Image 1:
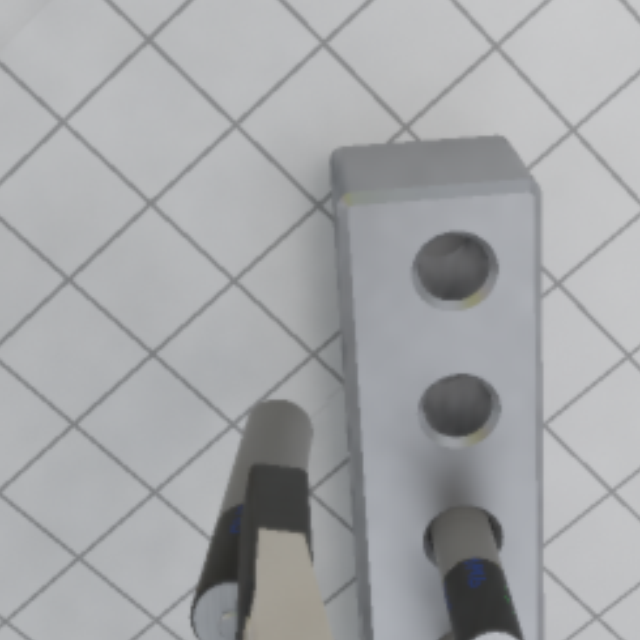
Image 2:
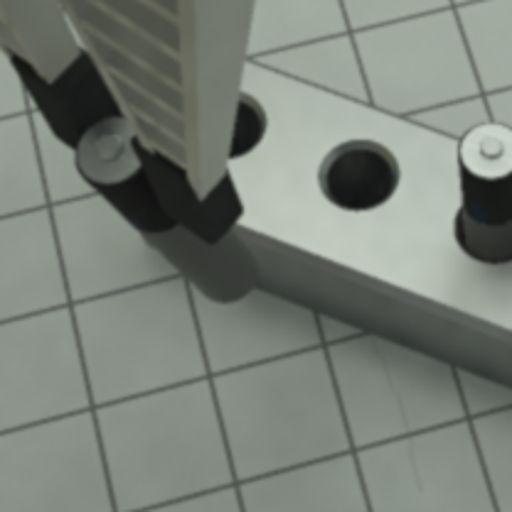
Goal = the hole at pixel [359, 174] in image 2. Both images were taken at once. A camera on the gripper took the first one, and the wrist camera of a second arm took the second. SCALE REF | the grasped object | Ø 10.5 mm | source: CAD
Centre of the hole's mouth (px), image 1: x=459, y=411
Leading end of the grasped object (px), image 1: x=279, y=429
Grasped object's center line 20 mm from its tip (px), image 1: x=262, y=502
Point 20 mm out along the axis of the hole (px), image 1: x=482, y=487
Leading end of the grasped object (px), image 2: x=228, y=273
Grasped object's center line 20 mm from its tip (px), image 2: x=181, y=223
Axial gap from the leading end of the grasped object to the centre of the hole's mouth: 12.2 mm
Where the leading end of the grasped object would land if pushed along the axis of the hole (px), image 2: x=243, y=304
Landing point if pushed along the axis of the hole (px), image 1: x=278, y=386
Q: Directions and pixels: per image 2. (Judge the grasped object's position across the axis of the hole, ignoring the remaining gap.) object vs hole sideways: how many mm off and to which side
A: 25.4 mm, left
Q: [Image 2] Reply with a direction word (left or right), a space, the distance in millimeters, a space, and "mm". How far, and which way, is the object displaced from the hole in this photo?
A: left 25.4 mm
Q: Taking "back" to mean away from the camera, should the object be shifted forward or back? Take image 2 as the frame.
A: back
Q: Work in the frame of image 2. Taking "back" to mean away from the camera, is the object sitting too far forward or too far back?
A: too far forward
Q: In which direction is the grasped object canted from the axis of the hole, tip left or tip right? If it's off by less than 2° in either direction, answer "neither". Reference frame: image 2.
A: Right
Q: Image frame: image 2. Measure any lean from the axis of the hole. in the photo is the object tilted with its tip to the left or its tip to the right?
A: right
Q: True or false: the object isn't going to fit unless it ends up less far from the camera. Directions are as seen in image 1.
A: False
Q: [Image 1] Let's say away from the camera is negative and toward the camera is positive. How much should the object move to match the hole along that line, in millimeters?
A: -10.1 mm
